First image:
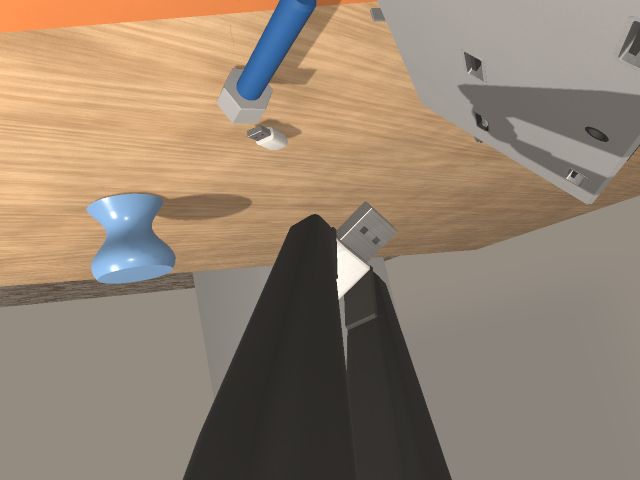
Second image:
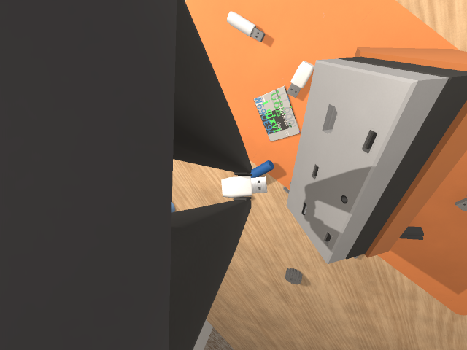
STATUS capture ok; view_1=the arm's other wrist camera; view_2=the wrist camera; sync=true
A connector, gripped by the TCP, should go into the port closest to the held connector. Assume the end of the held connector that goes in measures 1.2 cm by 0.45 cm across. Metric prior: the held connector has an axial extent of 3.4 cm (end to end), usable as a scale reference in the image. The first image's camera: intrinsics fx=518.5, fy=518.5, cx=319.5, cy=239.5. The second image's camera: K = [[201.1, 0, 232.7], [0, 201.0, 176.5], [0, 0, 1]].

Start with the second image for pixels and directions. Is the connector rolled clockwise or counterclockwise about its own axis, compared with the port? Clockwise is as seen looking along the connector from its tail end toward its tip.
counterclockwise
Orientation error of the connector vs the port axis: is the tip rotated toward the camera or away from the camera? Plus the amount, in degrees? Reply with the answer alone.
toward, 7 degrees
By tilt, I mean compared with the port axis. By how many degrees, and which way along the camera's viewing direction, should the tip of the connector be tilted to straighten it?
7° away from the camera
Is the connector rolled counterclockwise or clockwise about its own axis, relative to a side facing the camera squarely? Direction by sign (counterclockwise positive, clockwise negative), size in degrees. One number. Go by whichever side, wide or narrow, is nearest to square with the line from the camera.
-2
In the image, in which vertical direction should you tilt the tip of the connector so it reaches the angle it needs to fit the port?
Up
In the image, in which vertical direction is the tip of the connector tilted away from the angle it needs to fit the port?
Down
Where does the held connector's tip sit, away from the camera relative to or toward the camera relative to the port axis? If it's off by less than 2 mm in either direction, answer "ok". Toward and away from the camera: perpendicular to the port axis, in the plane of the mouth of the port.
toward
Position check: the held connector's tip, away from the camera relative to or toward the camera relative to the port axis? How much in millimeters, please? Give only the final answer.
toward, 3 mm
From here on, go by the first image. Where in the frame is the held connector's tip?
(382, 216)
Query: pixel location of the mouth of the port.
(474, 66)
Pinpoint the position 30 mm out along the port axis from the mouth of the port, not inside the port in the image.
(405, 161)
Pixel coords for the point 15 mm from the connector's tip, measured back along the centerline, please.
(342, 255)
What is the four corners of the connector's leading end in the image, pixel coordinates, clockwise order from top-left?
(365, 200), (391, 224), (398, 232), (371, 207)
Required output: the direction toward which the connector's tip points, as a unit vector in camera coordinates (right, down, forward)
[0.69, -0.70, -0.17]
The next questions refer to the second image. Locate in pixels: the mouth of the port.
(315, 171)
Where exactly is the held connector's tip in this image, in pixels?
(266, 184)
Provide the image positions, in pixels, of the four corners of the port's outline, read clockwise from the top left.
(315, 163), (318, 167), (315, 179), (311, 176)
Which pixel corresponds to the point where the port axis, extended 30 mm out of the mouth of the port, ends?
(282, 178)
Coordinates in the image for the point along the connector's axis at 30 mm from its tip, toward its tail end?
(227, 187)
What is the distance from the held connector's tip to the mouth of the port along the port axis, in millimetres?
45 mm
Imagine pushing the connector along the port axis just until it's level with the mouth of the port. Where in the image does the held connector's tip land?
(317, 174)
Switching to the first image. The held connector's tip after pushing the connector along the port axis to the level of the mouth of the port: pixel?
(486, 73)
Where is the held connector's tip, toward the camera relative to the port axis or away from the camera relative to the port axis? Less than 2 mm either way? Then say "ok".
ok
